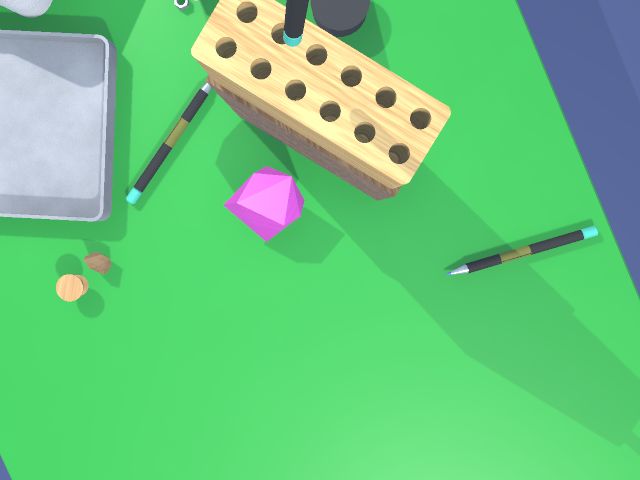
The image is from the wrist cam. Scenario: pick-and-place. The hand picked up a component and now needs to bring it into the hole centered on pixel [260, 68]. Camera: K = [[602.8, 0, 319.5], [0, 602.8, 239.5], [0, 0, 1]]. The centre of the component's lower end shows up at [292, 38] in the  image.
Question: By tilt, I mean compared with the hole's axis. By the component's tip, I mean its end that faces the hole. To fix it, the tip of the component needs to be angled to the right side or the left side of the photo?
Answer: It needs to be angled to the right side.
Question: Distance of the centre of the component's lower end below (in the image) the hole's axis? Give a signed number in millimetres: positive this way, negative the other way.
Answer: -6
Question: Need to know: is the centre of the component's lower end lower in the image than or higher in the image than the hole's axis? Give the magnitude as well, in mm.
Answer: 6 mm higher
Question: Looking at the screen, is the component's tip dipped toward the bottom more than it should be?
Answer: Yes
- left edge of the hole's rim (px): [250, 68]
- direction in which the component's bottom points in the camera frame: [-0.09, -0.02, 1.00]
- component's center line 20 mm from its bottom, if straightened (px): [289, 23]
